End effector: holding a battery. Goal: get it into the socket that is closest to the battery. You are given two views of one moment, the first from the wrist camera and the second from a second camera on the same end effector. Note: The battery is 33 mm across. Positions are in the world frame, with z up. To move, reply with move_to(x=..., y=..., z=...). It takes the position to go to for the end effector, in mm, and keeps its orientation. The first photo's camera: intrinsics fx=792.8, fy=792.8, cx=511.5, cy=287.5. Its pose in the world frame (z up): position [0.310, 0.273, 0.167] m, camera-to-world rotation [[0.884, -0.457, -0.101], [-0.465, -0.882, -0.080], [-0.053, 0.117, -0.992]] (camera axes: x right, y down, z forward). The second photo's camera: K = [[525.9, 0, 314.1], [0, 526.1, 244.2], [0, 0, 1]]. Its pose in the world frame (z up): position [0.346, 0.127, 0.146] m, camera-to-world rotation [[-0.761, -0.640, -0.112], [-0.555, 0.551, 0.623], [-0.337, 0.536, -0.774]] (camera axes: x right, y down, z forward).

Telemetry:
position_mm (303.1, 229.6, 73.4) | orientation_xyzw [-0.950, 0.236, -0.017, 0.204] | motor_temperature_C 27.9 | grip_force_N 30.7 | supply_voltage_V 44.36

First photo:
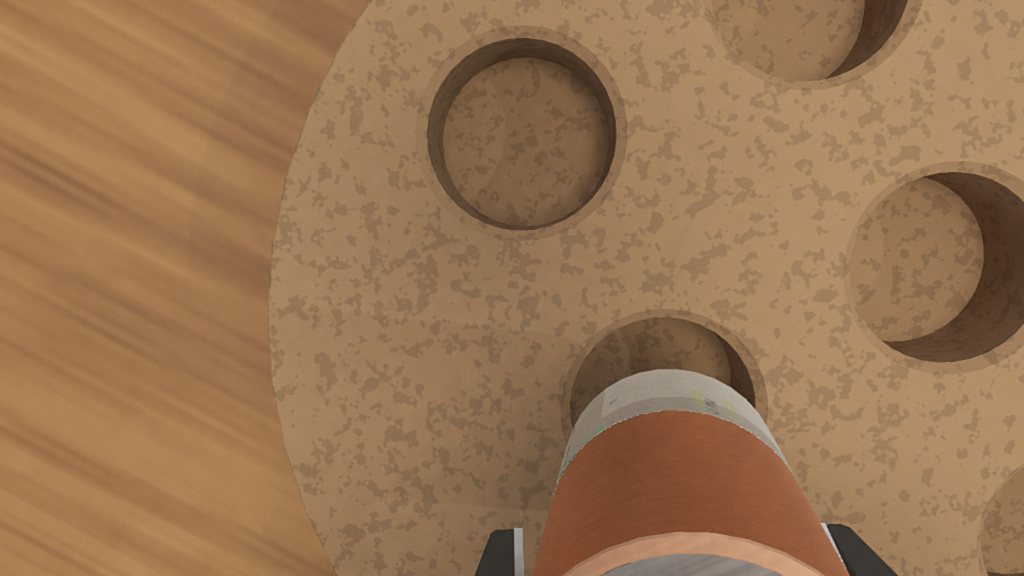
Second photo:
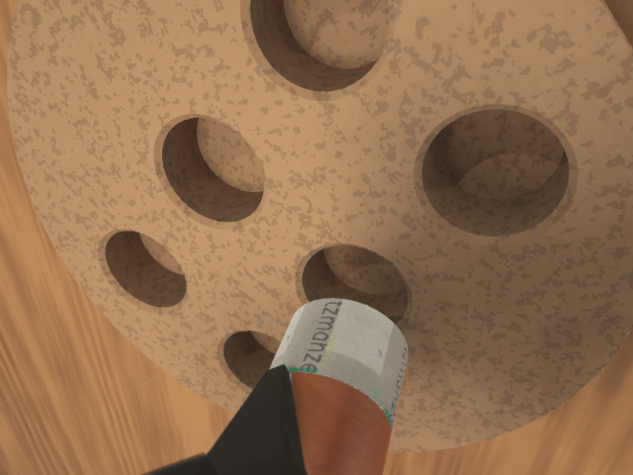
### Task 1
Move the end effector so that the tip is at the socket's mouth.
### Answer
move_to(x=306.5, y=232.7, z=53.8)
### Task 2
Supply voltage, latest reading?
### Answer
44.36 V
